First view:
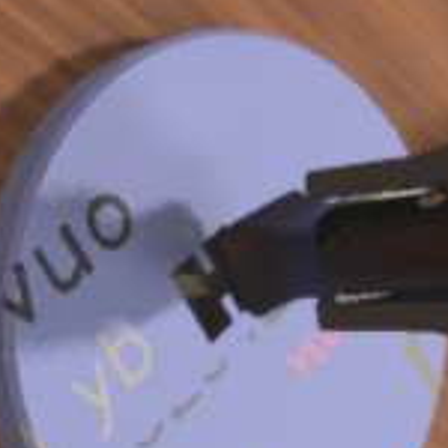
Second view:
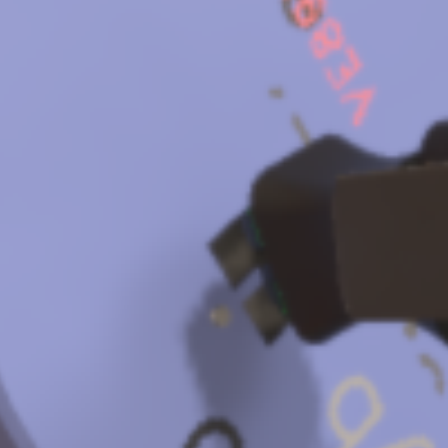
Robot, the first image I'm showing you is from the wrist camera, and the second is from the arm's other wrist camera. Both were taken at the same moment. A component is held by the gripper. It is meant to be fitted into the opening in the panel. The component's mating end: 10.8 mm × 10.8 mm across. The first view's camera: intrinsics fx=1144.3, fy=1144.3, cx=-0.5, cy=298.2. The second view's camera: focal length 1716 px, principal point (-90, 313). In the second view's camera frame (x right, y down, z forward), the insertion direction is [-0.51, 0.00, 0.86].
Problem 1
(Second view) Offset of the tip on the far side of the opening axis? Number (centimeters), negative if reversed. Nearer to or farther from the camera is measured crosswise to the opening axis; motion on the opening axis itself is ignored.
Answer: -0.39
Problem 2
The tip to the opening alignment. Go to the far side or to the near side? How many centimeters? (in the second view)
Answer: far side, 0.39 cm
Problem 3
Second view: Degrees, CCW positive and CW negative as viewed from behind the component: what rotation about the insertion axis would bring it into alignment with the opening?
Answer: 12°
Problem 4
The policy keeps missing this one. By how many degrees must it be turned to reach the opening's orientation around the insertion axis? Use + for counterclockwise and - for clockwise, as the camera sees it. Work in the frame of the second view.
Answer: 12°
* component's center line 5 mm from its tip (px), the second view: (322, 239)
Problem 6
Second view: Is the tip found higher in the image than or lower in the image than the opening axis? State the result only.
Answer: higher
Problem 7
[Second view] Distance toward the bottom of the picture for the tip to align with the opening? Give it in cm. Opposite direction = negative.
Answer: 0.16
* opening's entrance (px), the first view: (217, 284)
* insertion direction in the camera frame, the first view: [-0.49, 0.00, 0.87]
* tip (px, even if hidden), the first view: (251, 255)
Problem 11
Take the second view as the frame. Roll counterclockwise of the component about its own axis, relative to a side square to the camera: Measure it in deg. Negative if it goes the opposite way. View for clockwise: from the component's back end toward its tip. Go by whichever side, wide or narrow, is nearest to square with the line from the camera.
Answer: 23
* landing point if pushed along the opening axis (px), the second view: (244, 243)
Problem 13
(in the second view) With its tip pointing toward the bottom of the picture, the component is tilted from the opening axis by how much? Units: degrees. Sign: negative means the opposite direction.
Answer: -1
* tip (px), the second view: (283, 240)
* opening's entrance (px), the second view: (276, 258)
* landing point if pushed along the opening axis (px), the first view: (225, 256)
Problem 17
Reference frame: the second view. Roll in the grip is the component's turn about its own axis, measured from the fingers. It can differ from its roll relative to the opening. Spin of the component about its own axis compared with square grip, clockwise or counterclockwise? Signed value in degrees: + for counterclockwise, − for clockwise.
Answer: 19
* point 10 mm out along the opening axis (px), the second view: (352, 255)
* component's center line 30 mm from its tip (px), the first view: (426, 240)
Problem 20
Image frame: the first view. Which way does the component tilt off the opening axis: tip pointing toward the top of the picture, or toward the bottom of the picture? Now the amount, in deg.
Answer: down, 1°
